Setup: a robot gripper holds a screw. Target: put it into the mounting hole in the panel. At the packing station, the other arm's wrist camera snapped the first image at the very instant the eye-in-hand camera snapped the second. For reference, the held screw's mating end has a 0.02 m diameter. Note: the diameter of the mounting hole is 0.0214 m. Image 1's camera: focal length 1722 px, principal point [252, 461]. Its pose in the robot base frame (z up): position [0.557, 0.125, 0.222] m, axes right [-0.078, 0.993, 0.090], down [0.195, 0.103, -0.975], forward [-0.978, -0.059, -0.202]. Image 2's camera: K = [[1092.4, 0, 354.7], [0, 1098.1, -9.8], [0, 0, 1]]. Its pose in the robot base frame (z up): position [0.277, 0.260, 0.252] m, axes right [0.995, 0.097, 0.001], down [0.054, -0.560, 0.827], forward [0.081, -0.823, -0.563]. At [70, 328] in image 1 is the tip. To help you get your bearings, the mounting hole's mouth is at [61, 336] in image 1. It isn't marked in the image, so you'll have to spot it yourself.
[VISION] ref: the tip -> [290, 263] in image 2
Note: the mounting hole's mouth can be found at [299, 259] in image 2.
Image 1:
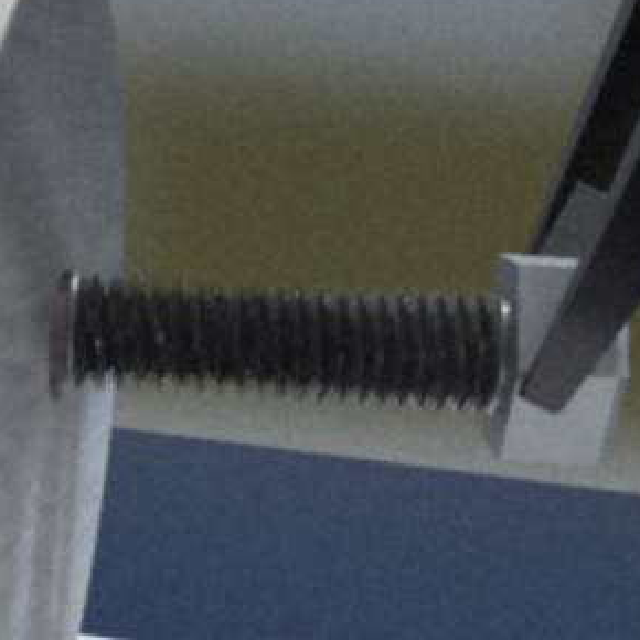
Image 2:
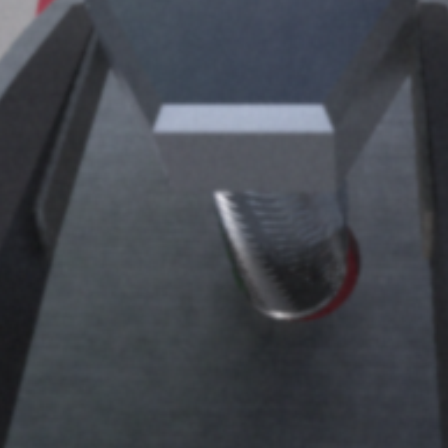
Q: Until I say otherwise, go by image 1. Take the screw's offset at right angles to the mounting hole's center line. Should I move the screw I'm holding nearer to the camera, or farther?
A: I should move it nearer.
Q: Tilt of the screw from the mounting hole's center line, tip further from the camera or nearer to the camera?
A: Nearer
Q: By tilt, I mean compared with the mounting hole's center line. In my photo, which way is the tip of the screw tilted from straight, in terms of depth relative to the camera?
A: Toward the camera
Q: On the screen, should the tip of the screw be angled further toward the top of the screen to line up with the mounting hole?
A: Yes
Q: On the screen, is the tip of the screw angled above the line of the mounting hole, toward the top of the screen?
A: No
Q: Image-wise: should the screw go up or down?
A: Down
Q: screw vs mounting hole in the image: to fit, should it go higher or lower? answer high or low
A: low
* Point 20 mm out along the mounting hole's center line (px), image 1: [185, 349]
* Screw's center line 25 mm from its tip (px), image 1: [225, 338]
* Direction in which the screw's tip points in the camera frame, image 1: [-1.00, -0.06, -0.03]
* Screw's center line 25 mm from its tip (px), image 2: [282, 209]
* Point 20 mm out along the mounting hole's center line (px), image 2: [306, 214]
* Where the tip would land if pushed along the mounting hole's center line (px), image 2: [290, 265]
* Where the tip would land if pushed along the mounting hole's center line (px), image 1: [64, 328]
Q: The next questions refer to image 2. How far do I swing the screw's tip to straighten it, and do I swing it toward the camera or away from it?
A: 2°, toward the camera
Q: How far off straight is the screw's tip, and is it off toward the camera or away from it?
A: 2°, away from the camera
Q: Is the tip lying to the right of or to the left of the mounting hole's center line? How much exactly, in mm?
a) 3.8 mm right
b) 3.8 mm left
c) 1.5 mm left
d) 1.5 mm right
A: c
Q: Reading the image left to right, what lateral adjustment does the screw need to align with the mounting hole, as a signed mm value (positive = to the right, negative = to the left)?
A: +1.5 mm
